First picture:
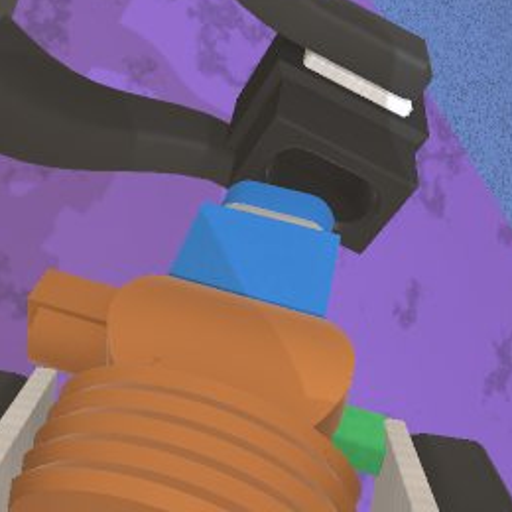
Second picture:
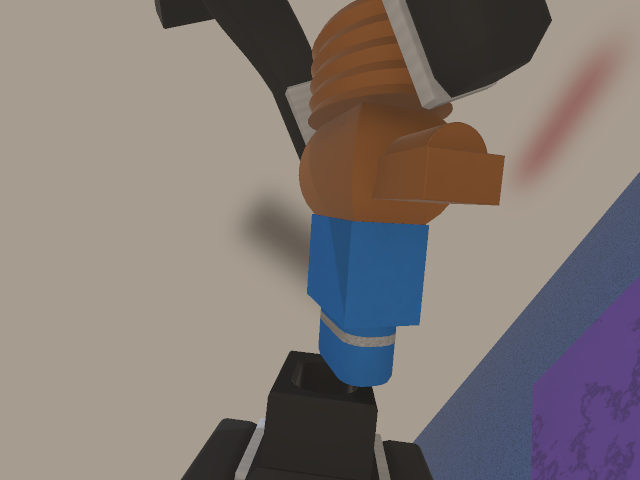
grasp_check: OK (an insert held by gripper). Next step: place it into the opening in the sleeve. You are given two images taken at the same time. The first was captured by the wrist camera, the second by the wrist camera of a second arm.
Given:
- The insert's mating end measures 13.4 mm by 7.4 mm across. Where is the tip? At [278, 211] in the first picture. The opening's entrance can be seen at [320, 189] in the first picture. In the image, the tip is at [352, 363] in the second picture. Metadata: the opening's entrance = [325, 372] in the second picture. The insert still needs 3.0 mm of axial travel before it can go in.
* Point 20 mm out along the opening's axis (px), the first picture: [311, 318]
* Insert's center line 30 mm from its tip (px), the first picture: [212, 417]
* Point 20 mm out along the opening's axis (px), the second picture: [339, 239]
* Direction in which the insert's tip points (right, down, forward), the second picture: [-0.07, 0.99, 0.10]
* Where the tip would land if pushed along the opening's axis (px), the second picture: [349, 384]
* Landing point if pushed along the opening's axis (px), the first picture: [281, 195]
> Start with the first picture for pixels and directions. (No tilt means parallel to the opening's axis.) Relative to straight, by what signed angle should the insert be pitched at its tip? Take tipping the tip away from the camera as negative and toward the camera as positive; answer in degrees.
+5°
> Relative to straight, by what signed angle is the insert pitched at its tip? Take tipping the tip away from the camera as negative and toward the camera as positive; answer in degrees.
-5°
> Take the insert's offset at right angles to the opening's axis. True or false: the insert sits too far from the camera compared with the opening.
True
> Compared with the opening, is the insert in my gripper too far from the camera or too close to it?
It's too far from the camera.
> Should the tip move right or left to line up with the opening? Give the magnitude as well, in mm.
Right, 4.7 mm
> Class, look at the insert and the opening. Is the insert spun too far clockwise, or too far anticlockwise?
anticlockwise
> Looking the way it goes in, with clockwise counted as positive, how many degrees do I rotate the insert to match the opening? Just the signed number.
+21
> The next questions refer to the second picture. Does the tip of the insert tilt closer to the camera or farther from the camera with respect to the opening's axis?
Farther
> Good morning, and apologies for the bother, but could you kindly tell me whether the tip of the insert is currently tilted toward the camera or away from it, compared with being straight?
Away
